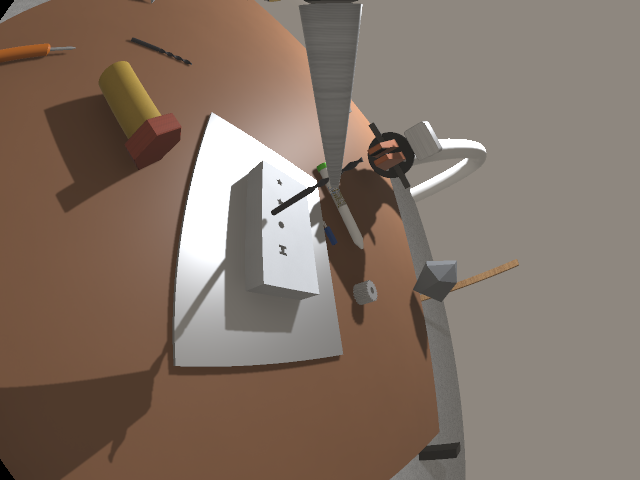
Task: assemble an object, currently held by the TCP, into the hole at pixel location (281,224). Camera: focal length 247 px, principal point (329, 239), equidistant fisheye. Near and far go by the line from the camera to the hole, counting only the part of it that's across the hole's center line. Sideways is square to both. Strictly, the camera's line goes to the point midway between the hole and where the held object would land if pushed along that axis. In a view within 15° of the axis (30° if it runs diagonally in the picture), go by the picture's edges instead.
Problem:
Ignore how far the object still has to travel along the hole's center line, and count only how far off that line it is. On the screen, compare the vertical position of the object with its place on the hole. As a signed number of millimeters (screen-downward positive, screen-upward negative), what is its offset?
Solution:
-9 mm

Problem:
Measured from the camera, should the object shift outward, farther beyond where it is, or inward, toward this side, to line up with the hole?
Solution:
Outward

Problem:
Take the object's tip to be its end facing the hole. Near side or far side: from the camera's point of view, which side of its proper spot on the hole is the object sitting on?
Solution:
Near side
